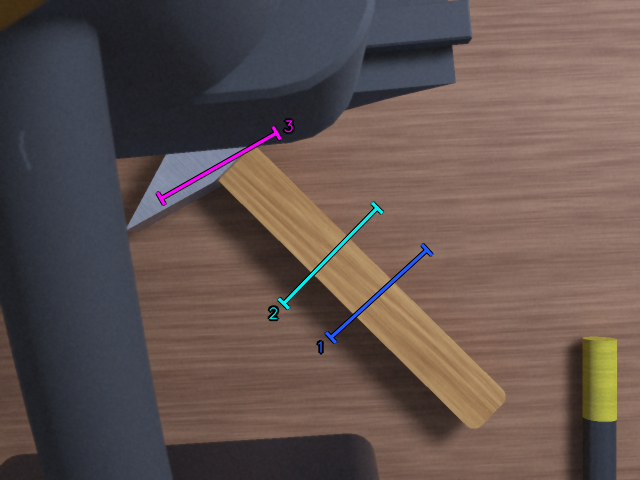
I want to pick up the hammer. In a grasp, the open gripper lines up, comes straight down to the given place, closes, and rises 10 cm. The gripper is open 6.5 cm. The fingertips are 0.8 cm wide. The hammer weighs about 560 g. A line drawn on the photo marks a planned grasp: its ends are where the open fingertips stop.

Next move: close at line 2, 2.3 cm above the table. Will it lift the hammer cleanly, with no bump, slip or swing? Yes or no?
No
